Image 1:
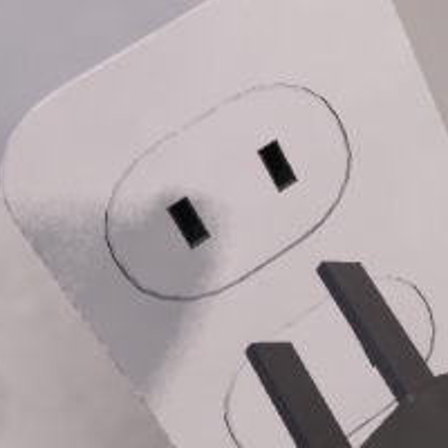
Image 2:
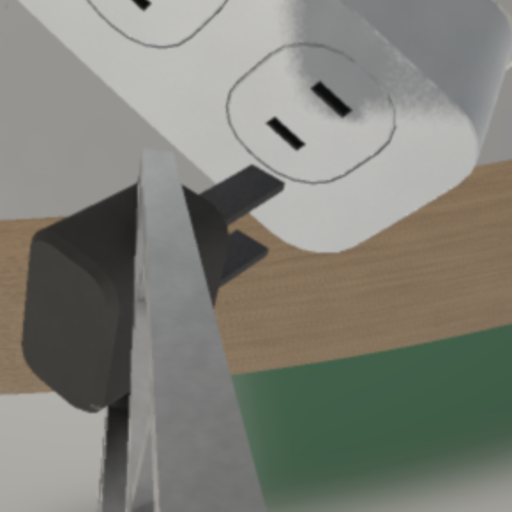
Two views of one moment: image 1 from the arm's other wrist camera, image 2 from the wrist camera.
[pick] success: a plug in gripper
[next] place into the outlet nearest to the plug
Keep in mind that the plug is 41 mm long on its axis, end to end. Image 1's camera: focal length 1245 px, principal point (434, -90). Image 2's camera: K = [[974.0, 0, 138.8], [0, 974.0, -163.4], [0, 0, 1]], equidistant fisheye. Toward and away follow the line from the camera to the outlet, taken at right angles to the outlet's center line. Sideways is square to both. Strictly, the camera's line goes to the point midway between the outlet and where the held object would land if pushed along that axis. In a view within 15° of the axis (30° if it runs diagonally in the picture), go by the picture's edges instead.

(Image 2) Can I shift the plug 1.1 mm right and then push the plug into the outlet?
Not yet. That move goes the wrong way. Tilt the plug's back end 19 degrees right and 7 degrees away from the camera, pivoting on its tip. Turn it 34 degrees clockwise, as seen from its back end. Shift the plug 1.1 mm left. Then slide it straight in.
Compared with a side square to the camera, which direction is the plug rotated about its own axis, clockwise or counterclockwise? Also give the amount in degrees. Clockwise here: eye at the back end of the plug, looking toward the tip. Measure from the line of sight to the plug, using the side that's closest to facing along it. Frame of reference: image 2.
35 degrees counterclockwise
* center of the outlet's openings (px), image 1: (233, 194)
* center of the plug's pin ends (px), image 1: (301, 304)
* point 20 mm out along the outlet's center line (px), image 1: (296, 288)
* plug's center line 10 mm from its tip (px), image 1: (346, 380)
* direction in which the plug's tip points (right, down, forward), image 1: [-0.54, -0.61, 0.58]
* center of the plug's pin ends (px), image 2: (261, 209)
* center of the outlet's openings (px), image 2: (307, 117)
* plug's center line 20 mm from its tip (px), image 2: (173, 263)
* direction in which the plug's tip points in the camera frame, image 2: [0.69, -0.11, 0.72]
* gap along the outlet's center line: 23.3 mm
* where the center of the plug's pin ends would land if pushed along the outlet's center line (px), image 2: (313, 119)
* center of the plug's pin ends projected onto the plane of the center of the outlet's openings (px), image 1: (226, 191)
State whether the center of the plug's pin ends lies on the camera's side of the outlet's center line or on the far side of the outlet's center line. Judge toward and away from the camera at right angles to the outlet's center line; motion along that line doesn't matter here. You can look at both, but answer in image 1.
camera's side
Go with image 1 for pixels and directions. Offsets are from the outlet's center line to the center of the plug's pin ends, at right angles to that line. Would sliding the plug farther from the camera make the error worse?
No
